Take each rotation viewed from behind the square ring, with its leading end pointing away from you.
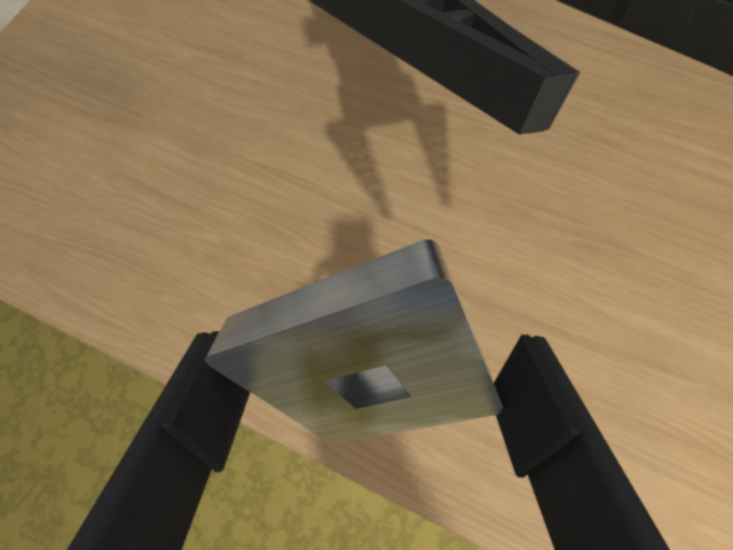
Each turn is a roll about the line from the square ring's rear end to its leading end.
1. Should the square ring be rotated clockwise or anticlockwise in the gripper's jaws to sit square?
Clockwise
